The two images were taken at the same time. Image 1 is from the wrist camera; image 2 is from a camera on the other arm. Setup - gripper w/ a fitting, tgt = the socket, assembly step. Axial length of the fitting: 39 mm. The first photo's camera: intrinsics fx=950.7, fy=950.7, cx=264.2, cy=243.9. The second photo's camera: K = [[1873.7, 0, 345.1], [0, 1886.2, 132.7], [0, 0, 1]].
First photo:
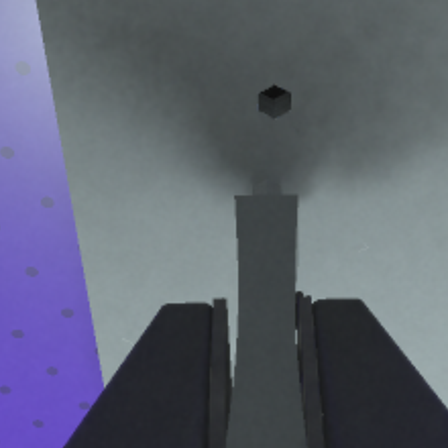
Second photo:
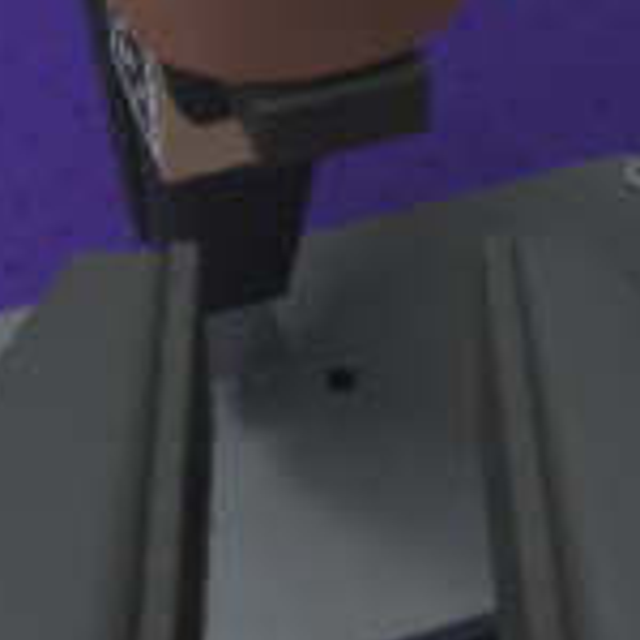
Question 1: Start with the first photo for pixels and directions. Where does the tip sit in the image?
[267, 191]

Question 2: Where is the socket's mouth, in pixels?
[274, 102]

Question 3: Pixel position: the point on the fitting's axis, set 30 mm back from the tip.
[267, 404]

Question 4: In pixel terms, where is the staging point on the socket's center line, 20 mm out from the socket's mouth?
[281, 212]

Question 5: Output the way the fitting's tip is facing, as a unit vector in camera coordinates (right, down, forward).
[0.00, -0.67, 0.74]

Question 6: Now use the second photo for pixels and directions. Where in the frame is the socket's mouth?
[340, 379]

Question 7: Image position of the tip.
[247, 390]

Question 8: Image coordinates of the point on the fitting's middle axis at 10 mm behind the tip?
[235, 328]

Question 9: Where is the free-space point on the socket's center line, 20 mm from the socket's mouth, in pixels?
[336, 252]

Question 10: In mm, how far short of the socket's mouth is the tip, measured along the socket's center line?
1.3 mm

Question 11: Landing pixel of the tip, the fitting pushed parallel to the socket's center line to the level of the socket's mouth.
[247, 397]

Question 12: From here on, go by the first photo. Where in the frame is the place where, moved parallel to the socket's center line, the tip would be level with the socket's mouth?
[267, 184]

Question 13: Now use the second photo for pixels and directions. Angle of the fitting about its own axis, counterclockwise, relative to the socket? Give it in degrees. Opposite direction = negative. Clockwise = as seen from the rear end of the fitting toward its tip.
0

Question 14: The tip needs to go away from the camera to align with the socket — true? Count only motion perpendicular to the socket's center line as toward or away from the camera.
yes

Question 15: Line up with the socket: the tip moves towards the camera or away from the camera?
away

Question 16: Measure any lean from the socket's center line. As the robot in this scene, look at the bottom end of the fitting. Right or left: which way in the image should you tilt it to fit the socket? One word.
left

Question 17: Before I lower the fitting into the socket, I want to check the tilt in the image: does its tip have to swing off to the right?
No

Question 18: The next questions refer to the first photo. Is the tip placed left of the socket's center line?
yes

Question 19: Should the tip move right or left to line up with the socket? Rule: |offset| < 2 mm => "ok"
ok
